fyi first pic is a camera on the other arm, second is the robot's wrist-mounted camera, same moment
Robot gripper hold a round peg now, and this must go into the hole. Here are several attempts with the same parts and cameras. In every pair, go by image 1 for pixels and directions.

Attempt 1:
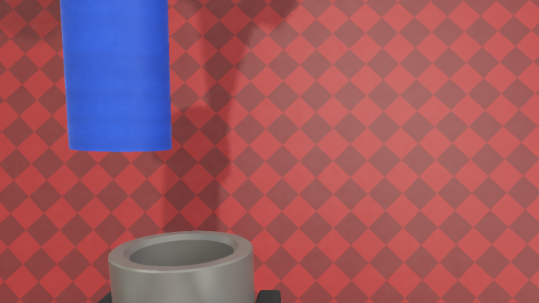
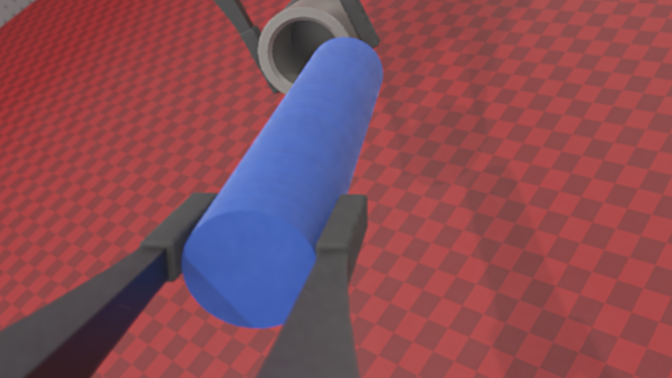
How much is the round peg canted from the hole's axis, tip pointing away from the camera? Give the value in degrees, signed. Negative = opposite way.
-2.7
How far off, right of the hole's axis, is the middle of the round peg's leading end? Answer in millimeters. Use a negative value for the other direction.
-12
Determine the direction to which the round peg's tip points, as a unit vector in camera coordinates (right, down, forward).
[-0.02, 0.98, 0.18]

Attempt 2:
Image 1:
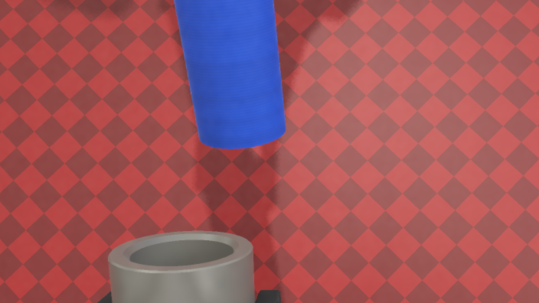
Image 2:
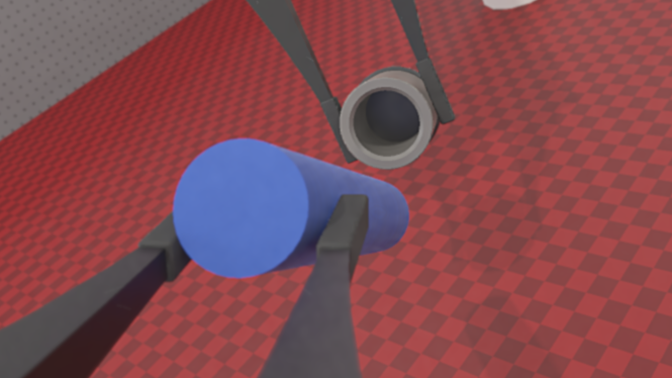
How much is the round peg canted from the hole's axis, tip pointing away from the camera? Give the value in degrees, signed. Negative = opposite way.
15.4
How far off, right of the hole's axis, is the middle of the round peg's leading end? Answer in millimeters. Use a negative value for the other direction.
16
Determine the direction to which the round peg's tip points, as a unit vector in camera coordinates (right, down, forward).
[0.05, 0.86, 0.50]
